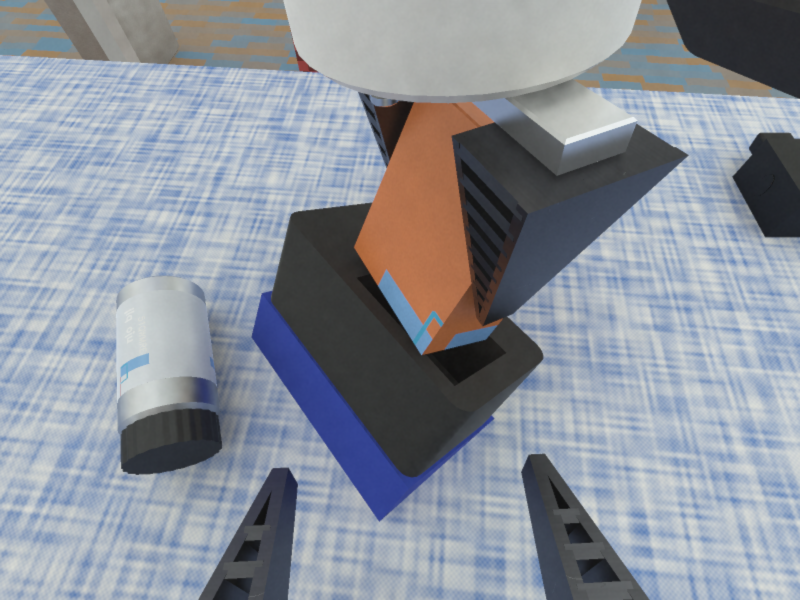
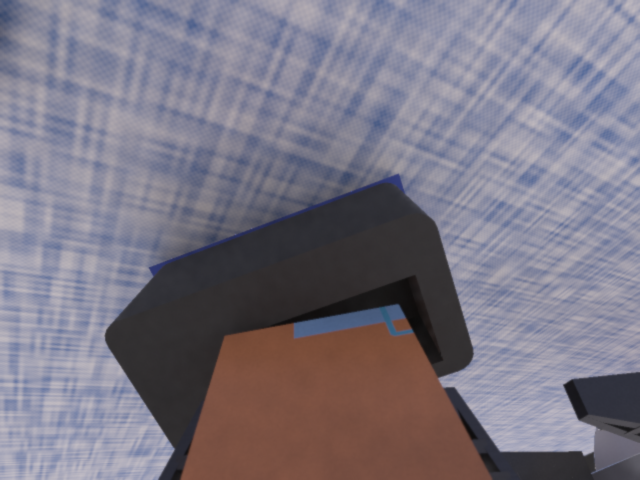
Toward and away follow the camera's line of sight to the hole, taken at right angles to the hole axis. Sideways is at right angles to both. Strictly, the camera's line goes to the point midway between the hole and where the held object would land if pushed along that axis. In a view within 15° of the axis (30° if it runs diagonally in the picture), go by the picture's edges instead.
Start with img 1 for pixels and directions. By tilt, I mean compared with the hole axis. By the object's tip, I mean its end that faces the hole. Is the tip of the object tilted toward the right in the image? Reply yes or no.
no
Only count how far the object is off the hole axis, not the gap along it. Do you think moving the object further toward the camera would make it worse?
No
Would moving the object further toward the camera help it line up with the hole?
Yes
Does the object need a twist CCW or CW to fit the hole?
It needs an 11° twist CCW.
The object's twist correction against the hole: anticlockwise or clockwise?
The twist correction is anticlockwise.
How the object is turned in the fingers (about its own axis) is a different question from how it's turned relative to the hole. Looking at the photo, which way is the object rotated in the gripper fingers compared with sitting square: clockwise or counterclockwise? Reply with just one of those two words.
counterclockwise
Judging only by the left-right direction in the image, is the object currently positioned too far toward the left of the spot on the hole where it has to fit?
Yes
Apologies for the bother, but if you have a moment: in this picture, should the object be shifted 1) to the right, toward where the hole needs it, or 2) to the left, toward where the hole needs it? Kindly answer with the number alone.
1
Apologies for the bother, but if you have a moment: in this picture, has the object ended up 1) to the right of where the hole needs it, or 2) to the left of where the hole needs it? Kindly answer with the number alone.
2
